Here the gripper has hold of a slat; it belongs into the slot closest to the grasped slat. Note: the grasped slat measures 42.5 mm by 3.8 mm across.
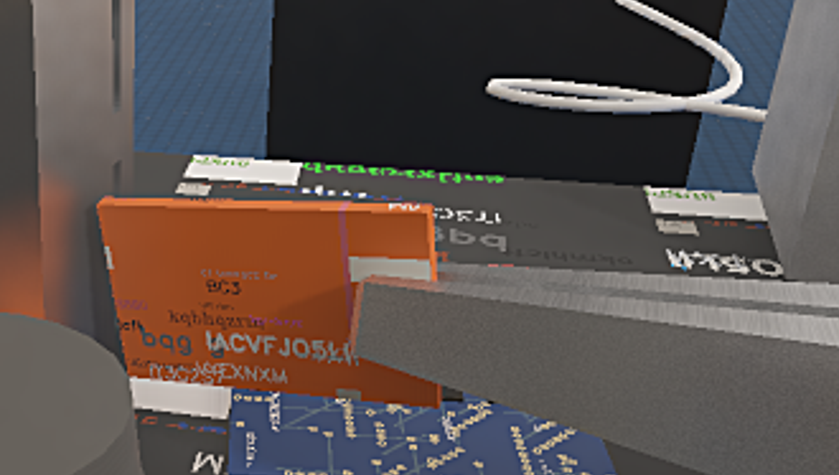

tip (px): [116, 289]
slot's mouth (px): [117, 249]
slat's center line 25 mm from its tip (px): [224, 296]
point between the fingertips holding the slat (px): [362, 304]
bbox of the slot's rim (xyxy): [113, 159, 121, 335]
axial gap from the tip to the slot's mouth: 6.2 mm
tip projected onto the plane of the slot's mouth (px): [90, 284]

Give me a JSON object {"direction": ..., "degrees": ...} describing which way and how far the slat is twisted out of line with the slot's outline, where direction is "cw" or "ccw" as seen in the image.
{"direction": "ccw", "degrees": 3.2}

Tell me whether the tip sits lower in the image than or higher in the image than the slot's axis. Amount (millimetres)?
8.8 mm lower

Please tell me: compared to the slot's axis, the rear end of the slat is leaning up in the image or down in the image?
up

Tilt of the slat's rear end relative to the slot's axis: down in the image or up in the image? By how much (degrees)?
7.0 deg up

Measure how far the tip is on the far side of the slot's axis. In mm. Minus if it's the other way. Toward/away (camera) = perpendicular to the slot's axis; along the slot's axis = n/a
-11.8

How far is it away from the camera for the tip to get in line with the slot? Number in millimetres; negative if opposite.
+11.8

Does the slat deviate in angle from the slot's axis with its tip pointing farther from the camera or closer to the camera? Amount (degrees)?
4.6 deg farther

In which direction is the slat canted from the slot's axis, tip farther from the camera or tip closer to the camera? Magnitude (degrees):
4.6 deg farther

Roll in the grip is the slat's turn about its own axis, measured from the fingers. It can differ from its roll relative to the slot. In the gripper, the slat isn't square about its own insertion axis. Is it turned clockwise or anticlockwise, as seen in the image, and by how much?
anticlockwise, 15.3°

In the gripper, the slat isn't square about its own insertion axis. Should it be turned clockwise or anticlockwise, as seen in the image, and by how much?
clockwise, 15.3°
